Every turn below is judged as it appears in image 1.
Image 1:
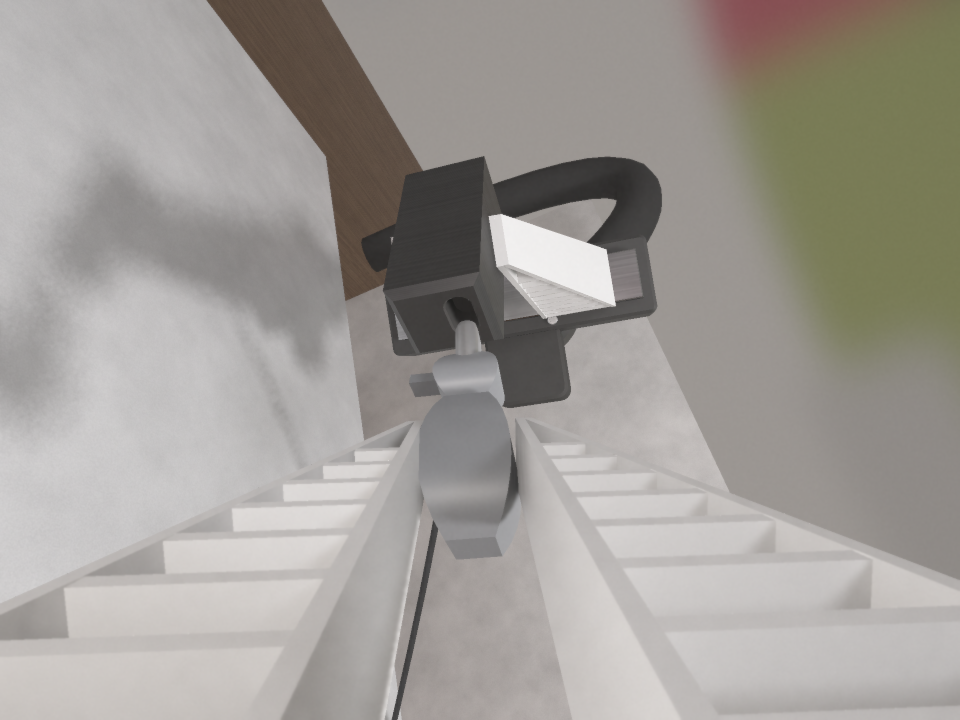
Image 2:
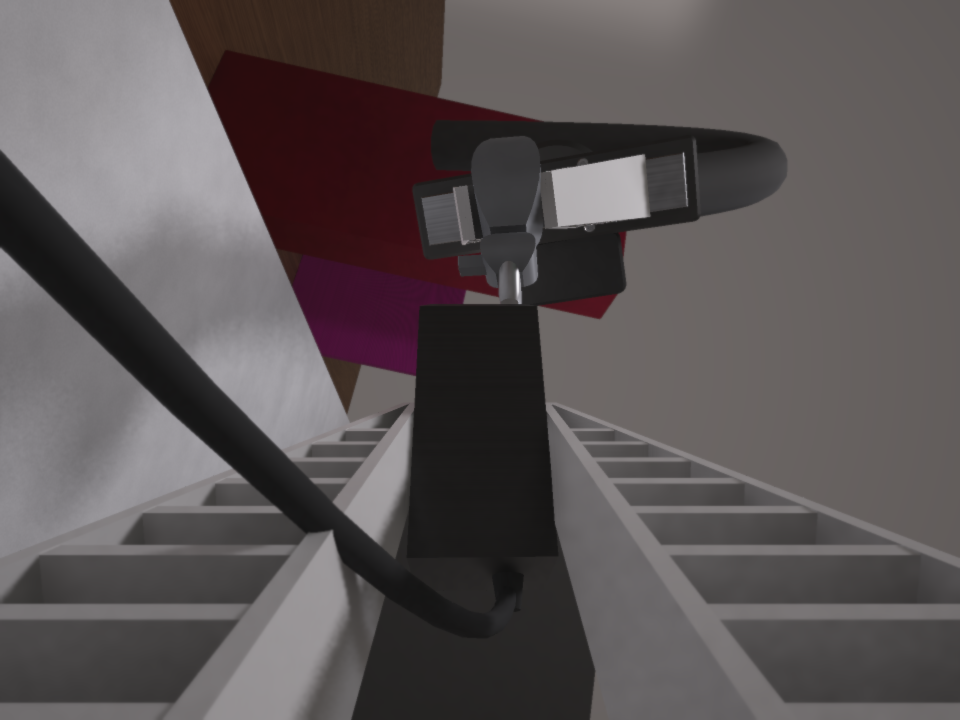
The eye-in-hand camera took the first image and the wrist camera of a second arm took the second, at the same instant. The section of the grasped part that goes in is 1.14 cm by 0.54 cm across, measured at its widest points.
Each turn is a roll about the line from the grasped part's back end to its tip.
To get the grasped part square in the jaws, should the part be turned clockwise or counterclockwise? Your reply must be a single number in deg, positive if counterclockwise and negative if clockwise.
-8

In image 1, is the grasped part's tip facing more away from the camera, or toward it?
Away

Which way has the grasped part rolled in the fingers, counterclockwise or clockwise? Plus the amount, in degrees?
Counterclockwise, 8°

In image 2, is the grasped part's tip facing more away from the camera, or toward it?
Toward
